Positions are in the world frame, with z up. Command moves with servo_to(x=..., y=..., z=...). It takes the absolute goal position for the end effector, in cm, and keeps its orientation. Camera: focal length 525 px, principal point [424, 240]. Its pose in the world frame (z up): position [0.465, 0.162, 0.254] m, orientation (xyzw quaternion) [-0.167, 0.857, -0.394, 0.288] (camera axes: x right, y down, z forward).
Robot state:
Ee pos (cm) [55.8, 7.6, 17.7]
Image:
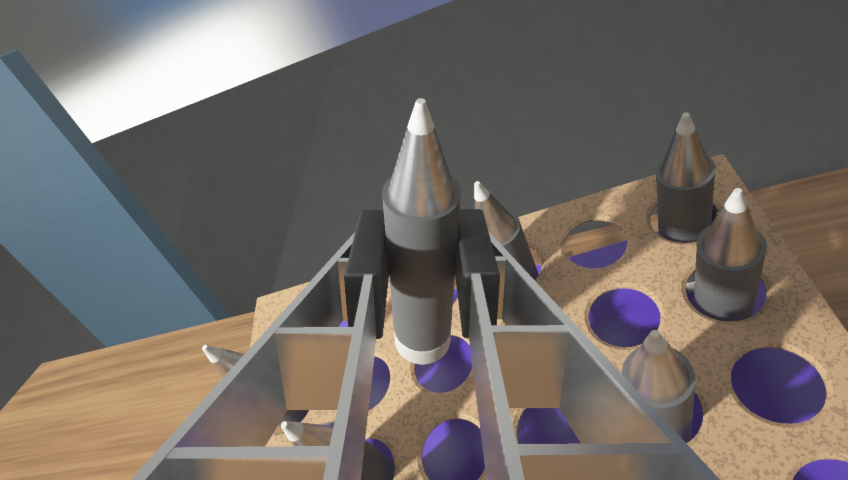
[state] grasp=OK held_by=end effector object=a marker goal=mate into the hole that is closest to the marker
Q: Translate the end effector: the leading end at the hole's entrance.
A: servo_to(x=56.7, y=6.6, z=15.2)
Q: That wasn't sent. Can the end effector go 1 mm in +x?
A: servo_to(x=55.9, y=7.6, z=17.7)
